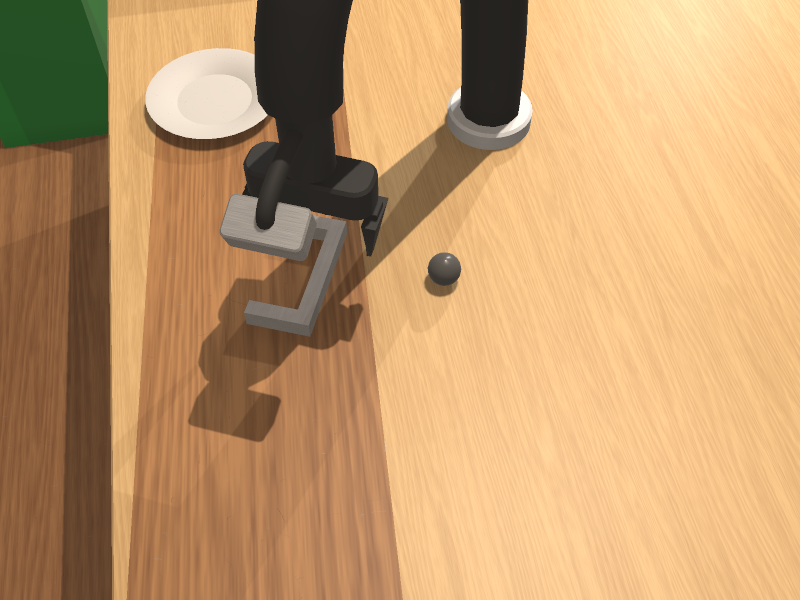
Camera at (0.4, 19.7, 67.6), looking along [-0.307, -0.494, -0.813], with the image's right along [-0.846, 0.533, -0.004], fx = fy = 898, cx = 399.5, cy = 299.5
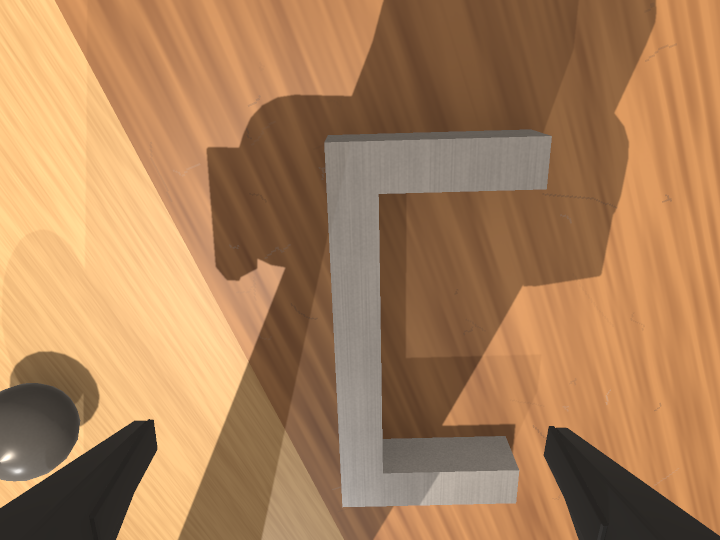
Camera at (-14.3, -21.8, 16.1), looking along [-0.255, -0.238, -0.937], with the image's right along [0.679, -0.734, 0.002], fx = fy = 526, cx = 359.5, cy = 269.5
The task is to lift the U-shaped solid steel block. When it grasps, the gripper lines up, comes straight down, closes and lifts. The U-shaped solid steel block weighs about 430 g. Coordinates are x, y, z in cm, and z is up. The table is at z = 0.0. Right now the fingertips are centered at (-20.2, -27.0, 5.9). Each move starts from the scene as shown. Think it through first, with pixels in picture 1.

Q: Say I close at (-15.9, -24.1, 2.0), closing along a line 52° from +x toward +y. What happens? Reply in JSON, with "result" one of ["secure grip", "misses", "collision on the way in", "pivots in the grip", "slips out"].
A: Open fingertips: (287, 354) and (304, 270)
Their height above the table: 2.0 cm
Way in: clear.
Between the pads: nothing. They close 0.2 cm short of it.
Answer: {"result": "misses"}

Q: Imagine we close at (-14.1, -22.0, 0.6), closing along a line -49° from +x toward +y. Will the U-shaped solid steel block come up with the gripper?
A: Open fingertips: (243, 332) and (339, 357)
Their height above the table: 0.6 cm
Way in: clear.
Between the pads: nothing. They close 0.9 cm to the side of it.
Answer: No

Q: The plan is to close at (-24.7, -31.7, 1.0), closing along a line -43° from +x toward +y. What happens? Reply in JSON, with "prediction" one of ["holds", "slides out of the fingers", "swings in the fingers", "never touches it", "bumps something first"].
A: Open fingertips: (294, 215) and (385, 229)
Their height above the table: 1.0 cm
Way in: a finger hits the U-shaped solid steel block at (291, 213).
Answer: {"prediction": "bumps something first"}

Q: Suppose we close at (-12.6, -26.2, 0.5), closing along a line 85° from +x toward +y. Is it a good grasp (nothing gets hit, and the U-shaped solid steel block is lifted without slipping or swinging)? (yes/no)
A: Open fingertips: (236, 284) and (273, 358)
Their height above the table: 0.5 cm
Way in: clear.
The fingers overlap it by 1.3 cm from their tips.
Width at the pads: 2.1 cm
Once gripped, the pads press on it about 20° from head-on.
Weight: about 430 g
Center of mass: (308, 273), 6.7 cm horizontally from the middle of where it's gripped
That's more twist than the pads can resist.
Answer: no

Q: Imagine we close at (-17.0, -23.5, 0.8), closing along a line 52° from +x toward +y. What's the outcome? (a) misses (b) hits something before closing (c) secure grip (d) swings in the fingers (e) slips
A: Open fingertips: (302, 360) and (318, 277)
Their height above the table: 0.8 cm
Way in: a finger hits the U-shaped solid steel block at (321, 270).
Answer: b
